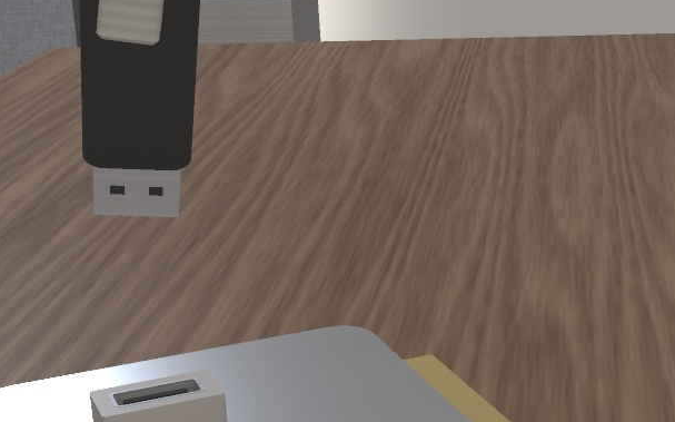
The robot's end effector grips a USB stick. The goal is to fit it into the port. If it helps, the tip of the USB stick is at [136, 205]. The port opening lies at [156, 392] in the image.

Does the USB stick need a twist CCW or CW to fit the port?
It needs a 15° twist CCW.
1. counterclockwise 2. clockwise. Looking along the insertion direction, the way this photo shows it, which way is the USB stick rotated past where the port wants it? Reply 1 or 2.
2
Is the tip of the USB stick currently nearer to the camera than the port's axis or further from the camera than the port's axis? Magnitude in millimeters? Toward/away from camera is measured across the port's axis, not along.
0.0 mm
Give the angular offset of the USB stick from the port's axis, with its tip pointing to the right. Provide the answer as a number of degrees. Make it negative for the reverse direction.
-5
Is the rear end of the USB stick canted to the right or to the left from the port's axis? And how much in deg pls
5° right
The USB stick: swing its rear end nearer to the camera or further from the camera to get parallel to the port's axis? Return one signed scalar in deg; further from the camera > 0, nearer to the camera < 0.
+33
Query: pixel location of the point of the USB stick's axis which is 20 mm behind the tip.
[138, 107]
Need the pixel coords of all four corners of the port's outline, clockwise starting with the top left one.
[111, 394], [193, 379], [201, 390], [118, 406]
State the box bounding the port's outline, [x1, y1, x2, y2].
[111, 379, 201, 406]
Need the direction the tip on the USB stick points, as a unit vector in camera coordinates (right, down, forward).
[-0.19, 0.65, 0.74]
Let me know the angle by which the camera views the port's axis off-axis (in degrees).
68
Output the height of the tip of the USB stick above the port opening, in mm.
29.2
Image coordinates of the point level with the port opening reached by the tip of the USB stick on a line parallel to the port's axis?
[156, 392]
